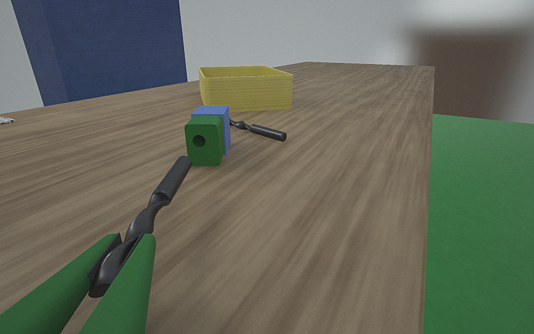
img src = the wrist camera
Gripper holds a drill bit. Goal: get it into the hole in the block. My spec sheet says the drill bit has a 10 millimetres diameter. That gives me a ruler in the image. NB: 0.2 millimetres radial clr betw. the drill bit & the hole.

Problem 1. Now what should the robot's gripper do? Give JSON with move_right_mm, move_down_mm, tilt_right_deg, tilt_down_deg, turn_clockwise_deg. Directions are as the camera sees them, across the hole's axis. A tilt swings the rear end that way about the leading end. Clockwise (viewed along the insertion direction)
{"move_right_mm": 0.0, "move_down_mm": -0.2, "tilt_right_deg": 0, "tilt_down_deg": 0, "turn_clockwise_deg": 0}

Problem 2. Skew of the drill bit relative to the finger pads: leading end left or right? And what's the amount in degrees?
0°

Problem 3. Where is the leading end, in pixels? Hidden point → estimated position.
(185, 162)

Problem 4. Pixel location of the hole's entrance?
(199, 141)

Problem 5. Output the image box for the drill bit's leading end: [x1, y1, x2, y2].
[178, 156, 191, 167]

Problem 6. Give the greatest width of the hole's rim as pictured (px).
13

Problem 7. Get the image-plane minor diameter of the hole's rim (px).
12

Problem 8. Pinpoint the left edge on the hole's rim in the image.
(192, 141)

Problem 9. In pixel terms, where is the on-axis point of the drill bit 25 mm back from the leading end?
(173, 179)

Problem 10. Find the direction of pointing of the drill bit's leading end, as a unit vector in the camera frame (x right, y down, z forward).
[0.00, -0.40, 0.91]

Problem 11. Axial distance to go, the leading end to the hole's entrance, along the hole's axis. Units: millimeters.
41.8 mm

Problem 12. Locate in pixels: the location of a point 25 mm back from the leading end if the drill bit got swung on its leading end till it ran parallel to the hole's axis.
(173, 179)

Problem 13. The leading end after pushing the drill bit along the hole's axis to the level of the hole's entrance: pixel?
(199, 141)

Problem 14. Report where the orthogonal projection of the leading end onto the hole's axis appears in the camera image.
(185, 161)
